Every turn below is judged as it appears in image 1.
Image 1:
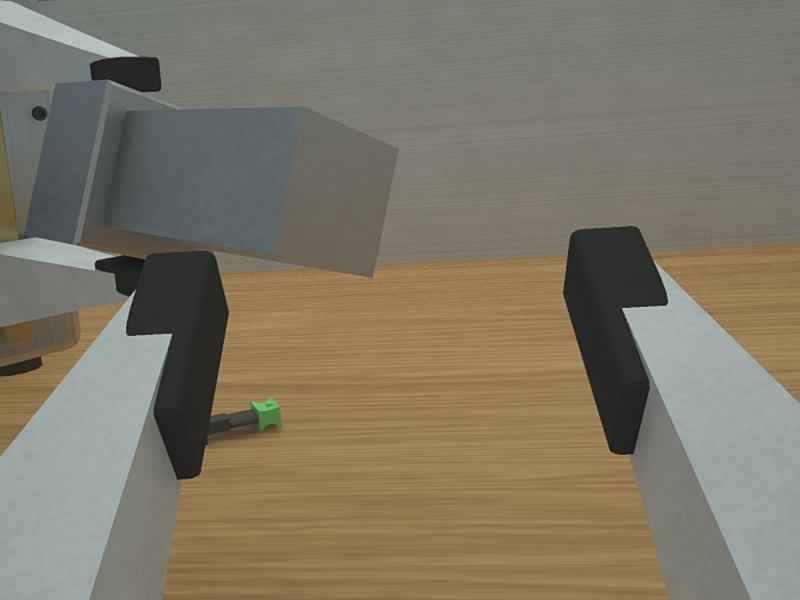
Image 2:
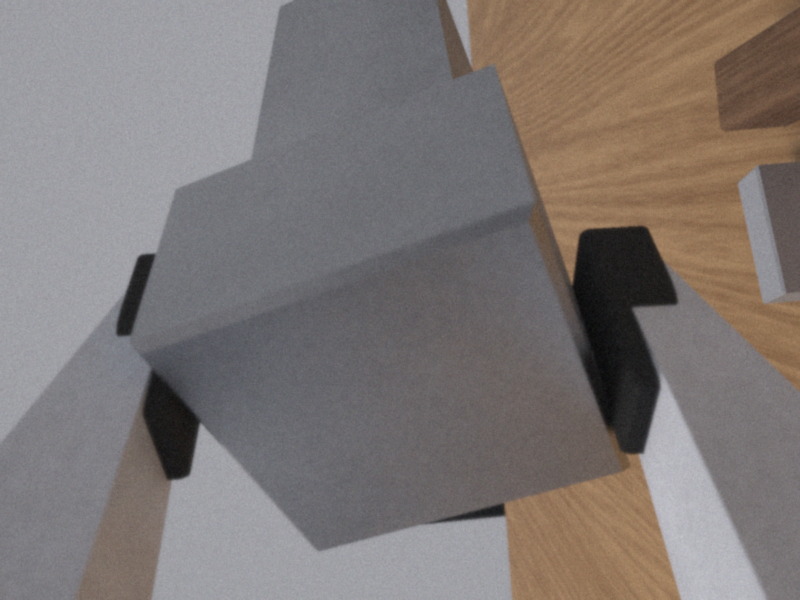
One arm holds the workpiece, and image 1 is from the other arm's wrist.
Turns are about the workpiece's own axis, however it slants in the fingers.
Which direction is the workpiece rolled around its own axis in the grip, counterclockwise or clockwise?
Clockwise

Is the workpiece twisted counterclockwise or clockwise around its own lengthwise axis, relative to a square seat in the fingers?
Clockwise
